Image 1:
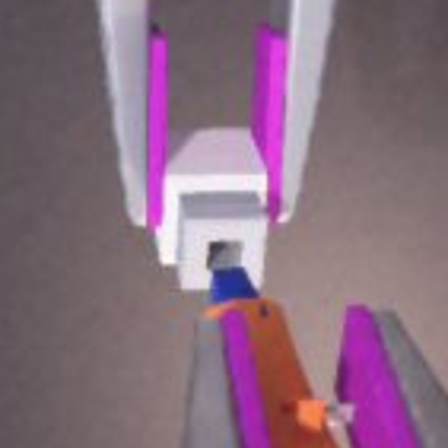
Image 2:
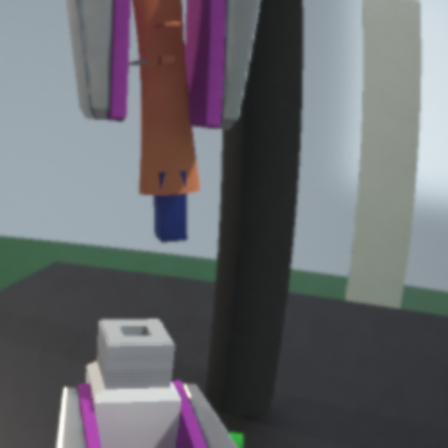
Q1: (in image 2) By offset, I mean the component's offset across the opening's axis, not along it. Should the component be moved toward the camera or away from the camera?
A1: away from the camera

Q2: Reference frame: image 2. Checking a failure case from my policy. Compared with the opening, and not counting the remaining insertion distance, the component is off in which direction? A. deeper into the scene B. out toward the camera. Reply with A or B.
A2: B

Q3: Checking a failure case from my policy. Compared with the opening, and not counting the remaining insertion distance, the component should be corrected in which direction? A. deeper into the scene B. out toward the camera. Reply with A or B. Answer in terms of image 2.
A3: A

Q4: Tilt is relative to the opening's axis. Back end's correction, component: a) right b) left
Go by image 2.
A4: a

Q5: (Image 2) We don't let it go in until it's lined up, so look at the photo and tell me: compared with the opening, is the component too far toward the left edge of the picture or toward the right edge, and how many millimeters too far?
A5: Toward the right edge, 4.4 mm

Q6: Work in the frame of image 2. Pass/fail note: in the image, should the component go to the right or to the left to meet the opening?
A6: To the left

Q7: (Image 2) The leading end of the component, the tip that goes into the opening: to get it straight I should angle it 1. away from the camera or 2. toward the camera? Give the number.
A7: 2

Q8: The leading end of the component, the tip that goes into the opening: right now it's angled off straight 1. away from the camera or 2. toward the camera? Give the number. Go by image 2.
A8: 1

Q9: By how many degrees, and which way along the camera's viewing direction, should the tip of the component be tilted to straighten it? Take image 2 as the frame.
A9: 3° toward the camera
